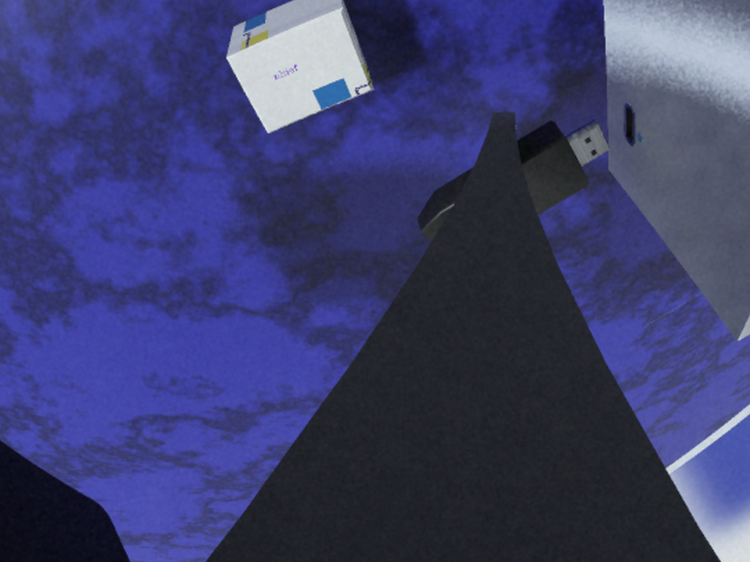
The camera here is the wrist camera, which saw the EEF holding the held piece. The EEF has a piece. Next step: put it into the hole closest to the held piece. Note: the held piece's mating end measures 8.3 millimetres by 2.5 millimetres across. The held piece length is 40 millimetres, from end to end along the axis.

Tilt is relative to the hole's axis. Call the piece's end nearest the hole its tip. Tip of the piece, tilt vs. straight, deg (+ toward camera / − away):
14.3°
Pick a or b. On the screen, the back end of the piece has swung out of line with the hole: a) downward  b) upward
a
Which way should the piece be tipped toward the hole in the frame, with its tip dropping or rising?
dropping
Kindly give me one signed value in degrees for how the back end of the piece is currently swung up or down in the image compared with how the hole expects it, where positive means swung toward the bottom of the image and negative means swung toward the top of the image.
+10.5°
